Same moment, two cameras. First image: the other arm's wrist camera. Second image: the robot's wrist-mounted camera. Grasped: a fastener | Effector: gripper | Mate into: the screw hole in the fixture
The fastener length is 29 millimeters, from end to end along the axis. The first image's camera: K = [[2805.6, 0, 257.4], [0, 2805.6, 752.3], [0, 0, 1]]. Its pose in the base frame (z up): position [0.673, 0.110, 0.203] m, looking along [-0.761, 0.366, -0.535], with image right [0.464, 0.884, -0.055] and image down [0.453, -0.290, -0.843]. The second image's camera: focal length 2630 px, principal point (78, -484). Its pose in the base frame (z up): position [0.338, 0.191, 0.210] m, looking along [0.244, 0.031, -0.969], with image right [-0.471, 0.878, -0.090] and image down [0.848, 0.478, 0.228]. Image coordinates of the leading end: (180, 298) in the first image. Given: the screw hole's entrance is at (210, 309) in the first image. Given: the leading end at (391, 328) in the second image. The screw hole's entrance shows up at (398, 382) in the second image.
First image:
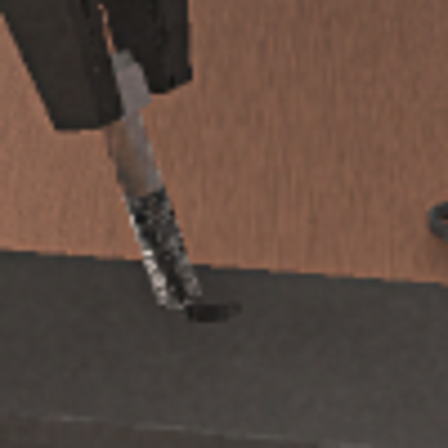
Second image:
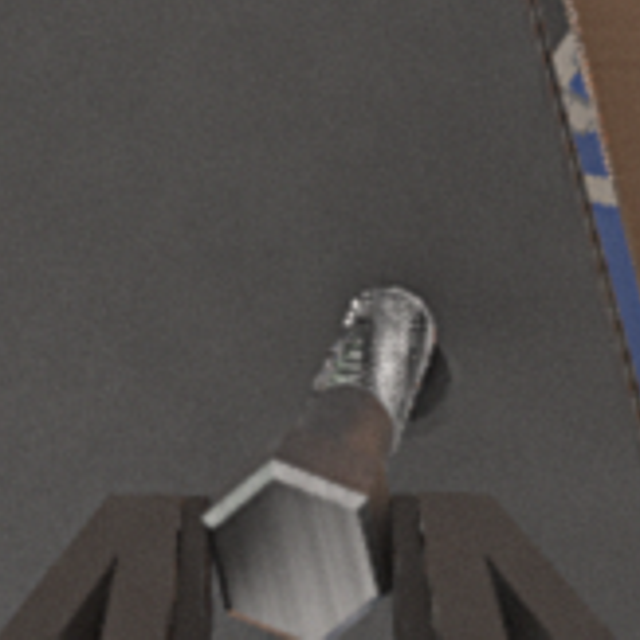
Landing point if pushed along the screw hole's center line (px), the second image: (391, 321)
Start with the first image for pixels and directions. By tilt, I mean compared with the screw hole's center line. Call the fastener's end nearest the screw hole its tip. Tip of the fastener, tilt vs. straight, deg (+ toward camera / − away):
-3°
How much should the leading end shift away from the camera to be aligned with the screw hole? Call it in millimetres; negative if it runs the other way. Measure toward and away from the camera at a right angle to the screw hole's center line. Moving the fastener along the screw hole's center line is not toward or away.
-1.9
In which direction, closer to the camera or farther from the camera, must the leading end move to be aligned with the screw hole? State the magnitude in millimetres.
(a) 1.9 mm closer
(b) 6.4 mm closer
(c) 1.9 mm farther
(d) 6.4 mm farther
a
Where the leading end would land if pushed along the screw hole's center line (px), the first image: (180, 304)
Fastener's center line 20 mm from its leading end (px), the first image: (126, 139)
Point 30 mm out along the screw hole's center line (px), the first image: (192, 48)
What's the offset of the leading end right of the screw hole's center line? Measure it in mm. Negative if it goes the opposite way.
-3.3
